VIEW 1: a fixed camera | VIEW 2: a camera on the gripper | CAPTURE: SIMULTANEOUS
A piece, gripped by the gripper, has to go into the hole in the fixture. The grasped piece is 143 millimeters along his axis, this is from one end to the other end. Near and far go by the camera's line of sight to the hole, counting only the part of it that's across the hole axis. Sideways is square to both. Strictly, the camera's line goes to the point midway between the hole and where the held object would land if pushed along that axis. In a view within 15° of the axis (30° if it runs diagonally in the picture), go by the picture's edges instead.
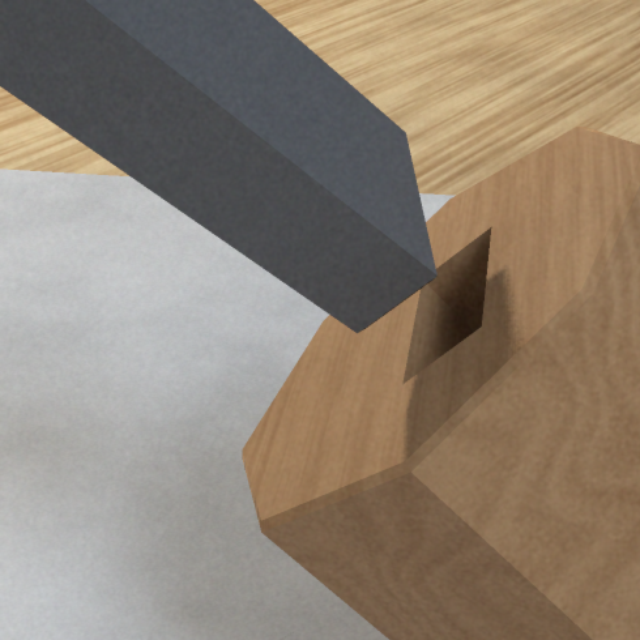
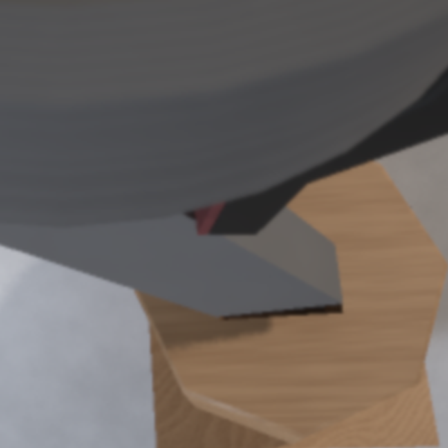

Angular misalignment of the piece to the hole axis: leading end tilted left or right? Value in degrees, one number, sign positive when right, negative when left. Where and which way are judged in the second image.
+20

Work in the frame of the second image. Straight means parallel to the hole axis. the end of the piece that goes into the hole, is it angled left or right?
right

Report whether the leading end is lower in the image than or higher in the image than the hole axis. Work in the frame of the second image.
Lower

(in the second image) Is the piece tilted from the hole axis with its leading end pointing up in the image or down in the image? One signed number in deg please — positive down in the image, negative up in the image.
-1

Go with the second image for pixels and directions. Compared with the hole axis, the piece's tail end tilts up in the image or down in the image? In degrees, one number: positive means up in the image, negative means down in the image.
-1
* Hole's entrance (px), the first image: [449, 301]
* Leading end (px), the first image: [387, 232]
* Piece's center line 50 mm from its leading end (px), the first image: [168, 60]
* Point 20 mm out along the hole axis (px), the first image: [375, 225]
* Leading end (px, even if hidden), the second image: [275, 281]
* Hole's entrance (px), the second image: [276, 289]
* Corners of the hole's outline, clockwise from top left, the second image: [213, 266], [335, 258], [343, 313], [218, 320]
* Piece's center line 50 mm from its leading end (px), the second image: [216, 252]
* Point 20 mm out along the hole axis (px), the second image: [278, 276]
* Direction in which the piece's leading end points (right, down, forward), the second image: [0.52, 0.28, 0.80]
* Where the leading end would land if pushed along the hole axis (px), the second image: [273, 293]
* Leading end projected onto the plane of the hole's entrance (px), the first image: [454, 300]
